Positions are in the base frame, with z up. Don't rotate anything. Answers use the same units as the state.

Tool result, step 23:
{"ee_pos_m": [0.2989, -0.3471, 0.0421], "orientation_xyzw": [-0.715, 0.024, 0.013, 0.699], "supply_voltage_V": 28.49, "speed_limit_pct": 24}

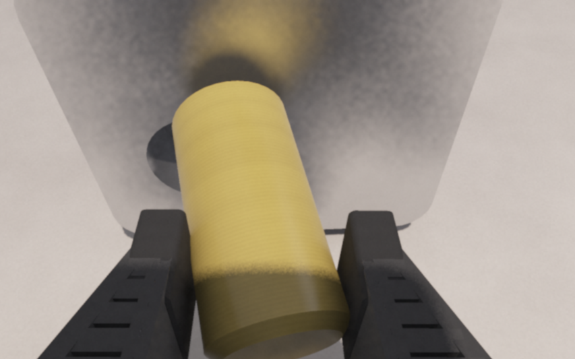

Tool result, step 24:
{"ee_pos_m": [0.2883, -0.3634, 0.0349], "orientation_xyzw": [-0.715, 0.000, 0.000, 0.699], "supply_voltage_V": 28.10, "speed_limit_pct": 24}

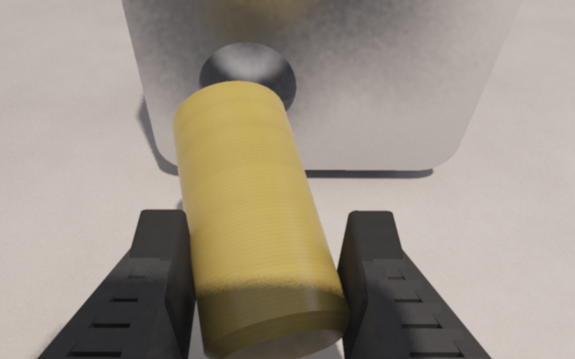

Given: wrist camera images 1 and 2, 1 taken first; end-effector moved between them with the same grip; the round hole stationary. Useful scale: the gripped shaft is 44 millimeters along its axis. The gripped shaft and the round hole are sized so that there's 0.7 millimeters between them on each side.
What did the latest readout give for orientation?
[-0.715, 0.000, 0.000, 0.699]
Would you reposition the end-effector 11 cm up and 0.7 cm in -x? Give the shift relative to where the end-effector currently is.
[-0.0070, 0.0000, 0.1100]
